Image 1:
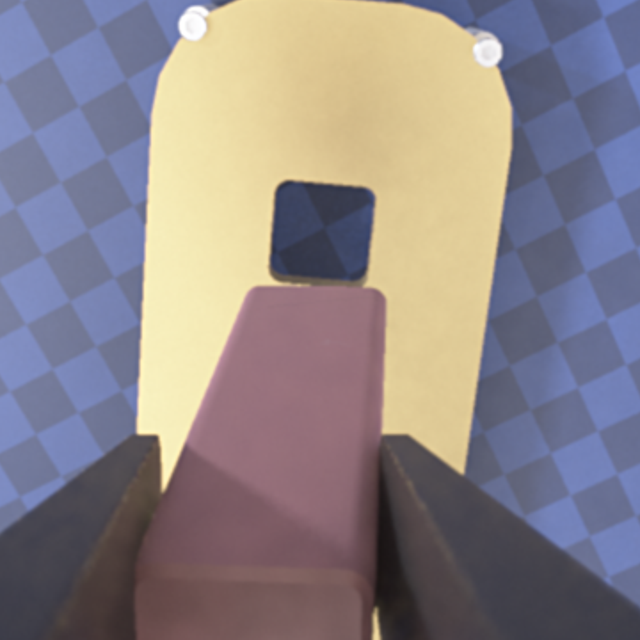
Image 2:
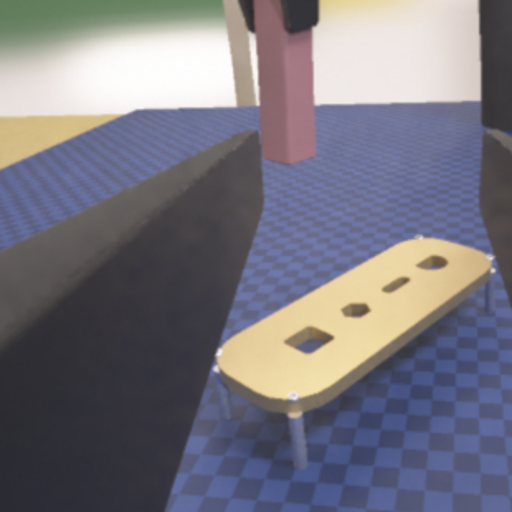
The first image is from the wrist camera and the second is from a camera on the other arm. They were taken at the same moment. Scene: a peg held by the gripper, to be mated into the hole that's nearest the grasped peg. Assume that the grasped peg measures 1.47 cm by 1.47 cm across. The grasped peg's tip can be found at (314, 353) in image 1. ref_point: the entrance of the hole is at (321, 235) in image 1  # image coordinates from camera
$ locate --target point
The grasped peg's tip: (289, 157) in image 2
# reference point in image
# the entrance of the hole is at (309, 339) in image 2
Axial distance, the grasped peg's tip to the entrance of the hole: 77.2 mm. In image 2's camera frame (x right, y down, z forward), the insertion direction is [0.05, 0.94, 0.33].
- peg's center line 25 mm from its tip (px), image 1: (298, 435)
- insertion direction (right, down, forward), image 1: [0.04, -0.39, 0.92]
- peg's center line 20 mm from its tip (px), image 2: (286, 103)
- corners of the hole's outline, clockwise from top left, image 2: (281, 342), (309, 324), (337, 337), (308, 356)
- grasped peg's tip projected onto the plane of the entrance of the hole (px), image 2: (307, 340)
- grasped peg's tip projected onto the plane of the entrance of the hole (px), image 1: (322, 229)
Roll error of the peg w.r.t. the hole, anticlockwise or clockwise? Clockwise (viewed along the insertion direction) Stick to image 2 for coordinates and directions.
anticlockwise
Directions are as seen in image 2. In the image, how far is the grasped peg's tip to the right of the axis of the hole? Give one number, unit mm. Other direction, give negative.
-0.7
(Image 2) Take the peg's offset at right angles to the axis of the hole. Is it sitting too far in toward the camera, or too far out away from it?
Too far in toward the camera
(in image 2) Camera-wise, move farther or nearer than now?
Farther
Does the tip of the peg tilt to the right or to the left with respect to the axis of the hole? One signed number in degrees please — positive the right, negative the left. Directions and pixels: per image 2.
-3.4
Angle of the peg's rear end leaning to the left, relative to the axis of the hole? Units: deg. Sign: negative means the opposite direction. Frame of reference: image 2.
-3.4
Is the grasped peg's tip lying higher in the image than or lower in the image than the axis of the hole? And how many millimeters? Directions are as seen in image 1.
0.9 mm higher
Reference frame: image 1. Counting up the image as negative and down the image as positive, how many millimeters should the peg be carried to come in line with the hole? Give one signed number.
+0.9 mm
